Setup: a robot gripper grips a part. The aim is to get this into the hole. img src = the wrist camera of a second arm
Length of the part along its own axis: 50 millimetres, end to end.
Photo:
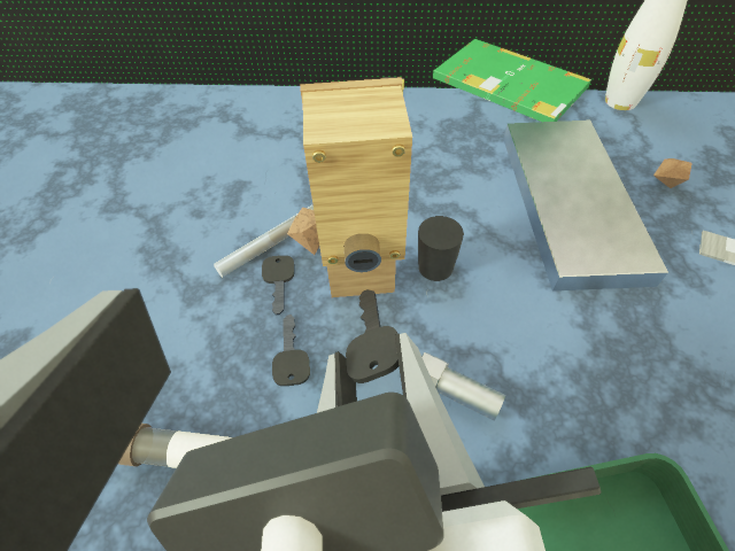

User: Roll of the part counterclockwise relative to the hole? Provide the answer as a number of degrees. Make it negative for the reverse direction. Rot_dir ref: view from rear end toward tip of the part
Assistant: 23
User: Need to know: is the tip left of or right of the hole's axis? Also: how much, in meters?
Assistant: Left, 0.0003 m
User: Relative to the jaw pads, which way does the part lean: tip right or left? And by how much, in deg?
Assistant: Left, 6 degrees
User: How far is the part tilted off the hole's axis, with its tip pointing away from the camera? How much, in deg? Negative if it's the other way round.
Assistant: 16
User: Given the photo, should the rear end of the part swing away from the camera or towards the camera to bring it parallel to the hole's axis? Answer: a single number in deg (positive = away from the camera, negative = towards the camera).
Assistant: 16
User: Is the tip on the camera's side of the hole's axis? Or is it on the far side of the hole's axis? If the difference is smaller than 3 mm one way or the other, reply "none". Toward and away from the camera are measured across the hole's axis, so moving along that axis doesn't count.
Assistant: none
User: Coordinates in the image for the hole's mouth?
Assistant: (363, 261)
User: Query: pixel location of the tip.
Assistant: (365, 291)
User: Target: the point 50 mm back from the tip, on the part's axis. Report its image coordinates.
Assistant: (376, 375)
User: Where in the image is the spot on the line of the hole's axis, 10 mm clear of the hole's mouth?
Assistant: (365, 277)
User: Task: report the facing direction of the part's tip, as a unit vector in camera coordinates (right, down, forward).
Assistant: [-0.09, -0.61, 0.79]
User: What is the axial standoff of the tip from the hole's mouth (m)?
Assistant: 0.0174 m
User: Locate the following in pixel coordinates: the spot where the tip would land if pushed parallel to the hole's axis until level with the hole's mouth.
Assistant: (362, 262)
